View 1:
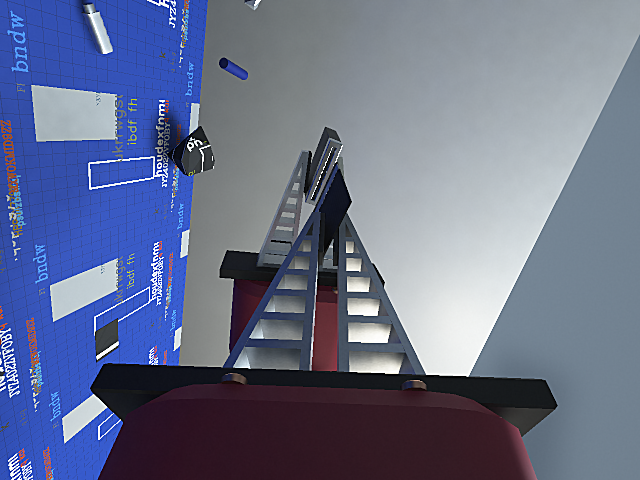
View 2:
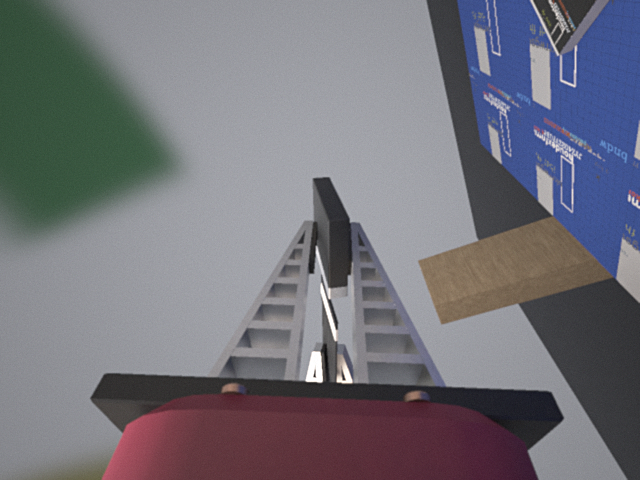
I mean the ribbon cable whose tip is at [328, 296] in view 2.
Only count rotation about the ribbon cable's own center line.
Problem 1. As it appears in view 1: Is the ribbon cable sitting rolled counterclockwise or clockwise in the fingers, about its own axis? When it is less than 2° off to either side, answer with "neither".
clockwise
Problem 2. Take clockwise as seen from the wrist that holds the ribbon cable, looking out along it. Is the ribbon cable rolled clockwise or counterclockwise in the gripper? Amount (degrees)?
clockwise, 22°
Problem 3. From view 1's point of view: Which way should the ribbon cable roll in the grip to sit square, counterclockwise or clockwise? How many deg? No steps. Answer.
counterclockwise, 22°
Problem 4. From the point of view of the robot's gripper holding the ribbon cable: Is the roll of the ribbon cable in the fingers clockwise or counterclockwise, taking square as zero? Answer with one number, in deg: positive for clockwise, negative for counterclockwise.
22
